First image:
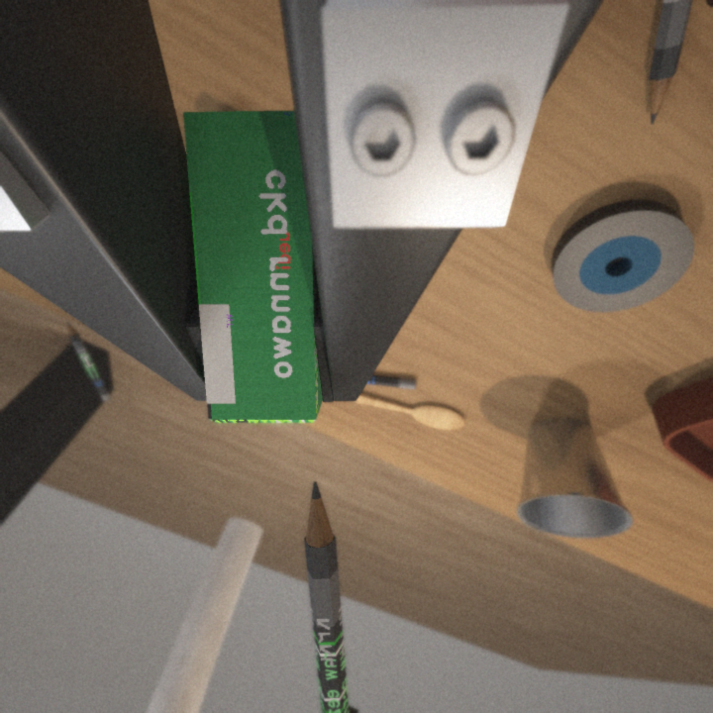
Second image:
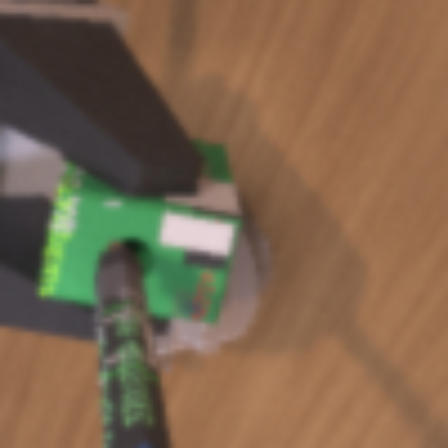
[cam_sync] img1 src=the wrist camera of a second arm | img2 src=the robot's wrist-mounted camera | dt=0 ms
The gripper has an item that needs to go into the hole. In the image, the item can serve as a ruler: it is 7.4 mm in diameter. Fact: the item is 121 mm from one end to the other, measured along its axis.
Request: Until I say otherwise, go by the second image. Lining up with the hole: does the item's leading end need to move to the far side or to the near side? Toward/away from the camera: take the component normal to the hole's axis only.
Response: Far side
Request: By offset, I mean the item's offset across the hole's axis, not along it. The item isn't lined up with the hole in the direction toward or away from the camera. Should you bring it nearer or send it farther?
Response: Farther
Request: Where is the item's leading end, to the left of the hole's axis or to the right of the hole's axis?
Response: Left
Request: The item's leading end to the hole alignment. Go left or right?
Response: Right
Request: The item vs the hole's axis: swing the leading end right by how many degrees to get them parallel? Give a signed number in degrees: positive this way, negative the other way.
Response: 3
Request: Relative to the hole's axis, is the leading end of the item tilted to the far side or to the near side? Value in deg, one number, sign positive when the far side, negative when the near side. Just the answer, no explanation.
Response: 2
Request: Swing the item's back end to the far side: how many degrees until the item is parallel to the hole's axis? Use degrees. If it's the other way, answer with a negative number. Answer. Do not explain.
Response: 2
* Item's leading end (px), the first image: (314, 482)
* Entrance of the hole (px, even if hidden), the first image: (276, 401)
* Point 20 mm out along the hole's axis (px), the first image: (280, 484)
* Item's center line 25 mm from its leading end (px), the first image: (323, 576)
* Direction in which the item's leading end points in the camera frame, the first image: [-0.06, -0.97, -0.24]
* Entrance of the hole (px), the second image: (130, 260)
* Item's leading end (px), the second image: (114, 241)
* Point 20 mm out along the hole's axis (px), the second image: (129, 301)
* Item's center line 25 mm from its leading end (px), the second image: (120, 291)
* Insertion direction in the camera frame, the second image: [-0.08, -0.31, 0.95]
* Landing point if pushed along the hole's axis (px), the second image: (117, 209)
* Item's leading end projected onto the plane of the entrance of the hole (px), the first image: (313, 407)
